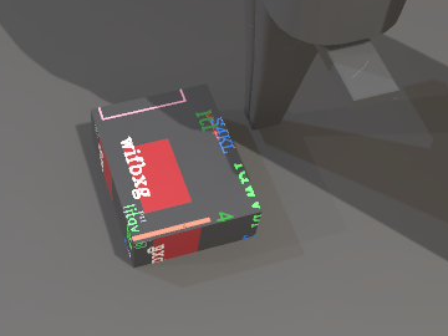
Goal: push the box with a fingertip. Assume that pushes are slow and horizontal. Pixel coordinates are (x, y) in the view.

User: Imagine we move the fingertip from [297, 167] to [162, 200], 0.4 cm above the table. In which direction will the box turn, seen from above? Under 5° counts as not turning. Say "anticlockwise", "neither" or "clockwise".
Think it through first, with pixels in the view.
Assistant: In the view, it goes mostly left.
The center of mass is at [171, 172]. Projected to the push's height, it's at [170, 180].
The push's line passes below the center of mass.
Pushing left, below the center of mass, turns it clockwise.
Answer: clockwise
